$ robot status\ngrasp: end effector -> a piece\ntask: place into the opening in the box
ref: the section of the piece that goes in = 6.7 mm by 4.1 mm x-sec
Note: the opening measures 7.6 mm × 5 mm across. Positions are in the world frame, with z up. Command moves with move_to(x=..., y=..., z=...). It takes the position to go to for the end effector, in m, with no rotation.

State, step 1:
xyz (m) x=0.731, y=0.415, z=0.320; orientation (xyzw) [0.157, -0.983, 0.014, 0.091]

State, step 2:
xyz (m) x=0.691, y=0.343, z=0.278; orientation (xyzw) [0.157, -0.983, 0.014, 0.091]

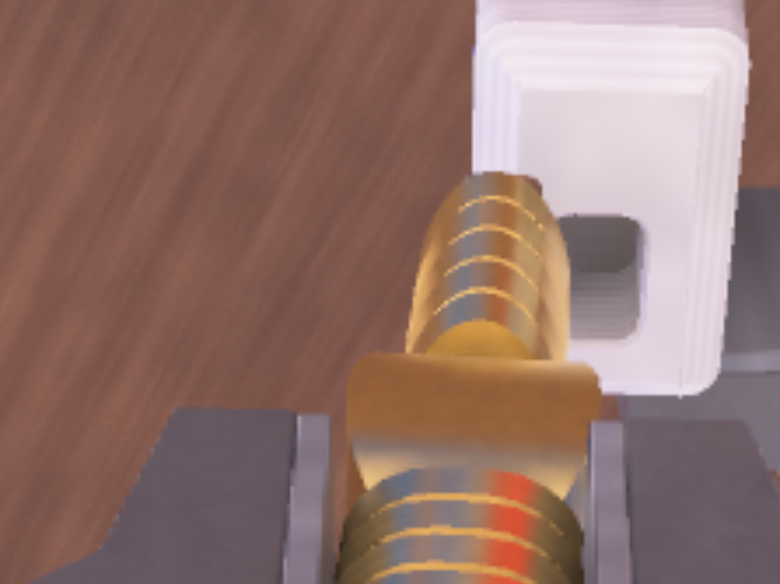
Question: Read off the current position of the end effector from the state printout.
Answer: x=0.691, y=0.343, z=0.278

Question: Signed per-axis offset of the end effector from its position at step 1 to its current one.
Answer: x=-0.040, y=-0.072, z=-0.042
